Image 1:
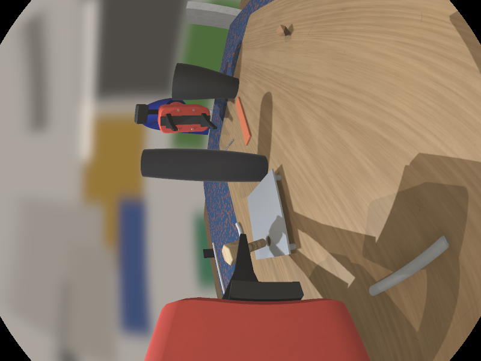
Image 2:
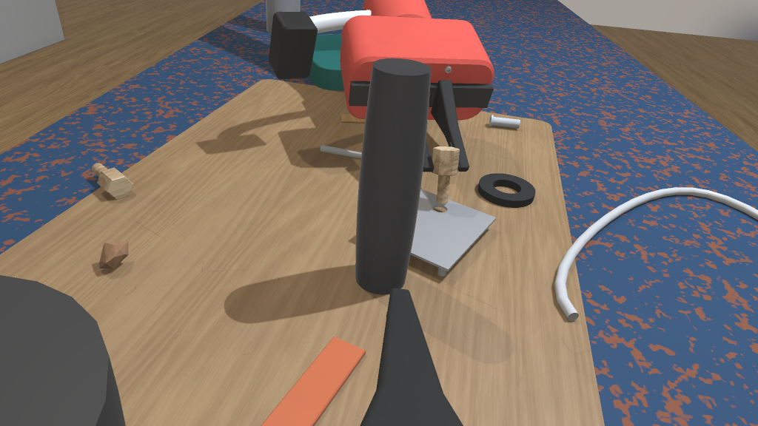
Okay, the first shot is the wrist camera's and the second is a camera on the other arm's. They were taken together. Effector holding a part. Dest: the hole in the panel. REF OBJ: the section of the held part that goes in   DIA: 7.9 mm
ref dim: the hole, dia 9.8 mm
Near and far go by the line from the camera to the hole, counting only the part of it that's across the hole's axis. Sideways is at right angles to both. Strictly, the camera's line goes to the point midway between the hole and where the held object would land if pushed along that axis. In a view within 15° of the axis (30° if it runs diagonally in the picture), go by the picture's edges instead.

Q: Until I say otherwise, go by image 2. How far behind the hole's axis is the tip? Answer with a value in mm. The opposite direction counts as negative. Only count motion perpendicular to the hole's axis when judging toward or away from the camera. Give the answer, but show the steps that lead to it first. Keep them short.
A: Image 2: tip at (442, 202), hole at (440, 208)
Image 1: tip at (263, 242), hole at (268, 241)
Let g be the gap along the axis, d the offset away from image 2's camera, and s the offset to the right in image 2
s ≈ 0.5 mm
In image 2 it looks 4.5 mm out along the axis: 0.86 g + 0.51 d = 4.5
In image 1 it looks 0.9 mm across the axis (down is positive): 0.88 d + 0.48 s = 0.9
Solving: g = 4.8 mm, d = 0.8 mm
Answer: 0.8
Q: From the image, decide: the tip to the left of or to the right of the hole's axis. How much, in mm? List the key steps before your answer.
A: Tip at (442, 202), hole at (440, 208)
Gap along the axis ≈ 4.8 mm
Pushed straight in, it lands at (441, 208)
Its miss has a component of 0.7 px to the right
Scale that way ≈ 1.46 px/mm
Offset = 0.7 / 1.46 = 0.5 mm
Answer: 0.5 mm right
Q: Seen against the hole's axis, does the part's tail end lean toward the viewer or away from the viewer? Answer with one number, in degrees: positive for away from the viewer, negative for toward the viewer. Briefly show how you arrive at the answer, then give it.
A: Tip at (442, 202)
30 mm back along its center line: (445, 158)
If it were straight, that would be at (448, 163)
The difference has a component of 5.2 px away from the viewer
At about 0.65 px/mm, that's 5.2 / 0.65 = 8.0 mm
Its tail end leans asin(8.0 / 30) = 15° that way, so its tip points toward the viewer
Answer: 15
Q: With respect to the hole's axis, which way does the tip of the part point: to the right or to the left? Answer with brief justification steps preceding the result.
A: Tip at (442, 202)
30 mm back along its center line: (445, 158)
If it were straight, that would be at (448, 163)
The difference has a component of 3.9 px to the left
At about 1.52 px/mm, that's 3.9 / 1.52 = 2.6 mm
Its tail end leans asin(2.6 / 30) = 5° that way, so its tip points to the right
Answer: right
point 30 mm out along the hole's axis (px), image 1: (236, 244)
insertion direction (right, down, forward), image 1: [0.95, 0.03, 0.31]
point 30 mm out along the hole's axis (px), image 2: (446, 170)
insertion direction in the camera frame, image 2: [-0.08, 0.84, 0.53]
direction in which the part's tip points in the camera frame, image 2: [-0.04, 0.96, 0.28]
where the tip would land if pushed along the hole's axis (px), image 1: (268, 242)
